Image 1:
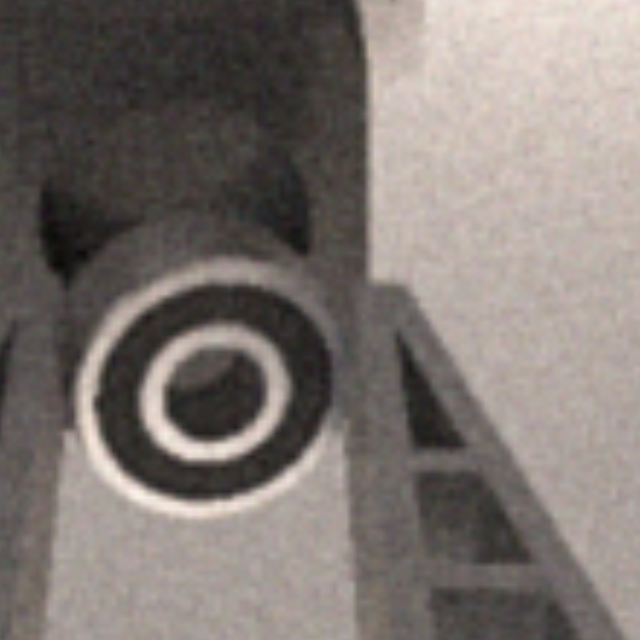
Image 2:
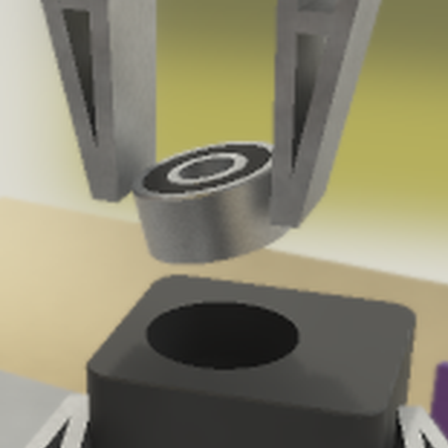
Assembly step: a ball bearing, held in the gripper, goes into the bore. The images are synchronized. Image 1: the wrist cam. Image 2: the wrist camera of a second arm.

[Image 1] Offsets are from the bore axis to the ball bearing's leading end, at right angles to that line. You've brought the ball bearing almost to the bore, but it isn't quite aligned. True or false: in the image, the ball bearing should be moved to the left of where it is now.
True

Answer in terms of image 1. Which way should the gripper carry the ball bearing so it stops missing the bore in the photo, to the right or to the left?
It should carry it to the left.

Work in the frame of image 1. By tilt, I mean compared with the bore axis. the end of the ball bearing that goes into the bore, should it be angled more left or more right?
right

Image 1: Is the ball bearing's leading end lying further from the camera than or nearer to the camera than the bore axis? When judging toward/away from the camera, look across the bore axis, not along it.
further

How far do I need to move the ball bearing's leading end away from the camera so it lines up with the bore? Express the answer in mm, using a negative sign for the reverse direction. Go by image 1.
-2.2
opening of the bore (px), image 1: (175, 226)
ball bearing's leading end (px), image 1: (188, 341)
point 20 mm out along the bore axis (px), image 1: (168, 378)
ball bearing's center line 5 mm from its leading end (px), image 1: (206, 376)
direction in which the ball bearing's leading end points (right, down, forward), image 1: [-0.23, -0.47, 0.85]
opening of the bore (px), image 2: (222, 333)
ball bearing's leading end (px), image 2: (221, 232)
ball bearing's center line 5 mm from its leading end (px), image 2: (211, 190)
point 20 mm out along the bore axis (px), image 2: (225, 165)
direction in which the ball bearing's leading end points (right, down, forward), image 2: [0.20, 0.81, 0.55]
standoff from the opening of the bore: 11.5 mm
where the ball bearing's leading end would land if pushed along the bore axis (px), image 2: (220, 324)
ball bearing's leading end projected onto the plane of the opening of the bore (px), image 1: (190, 256)
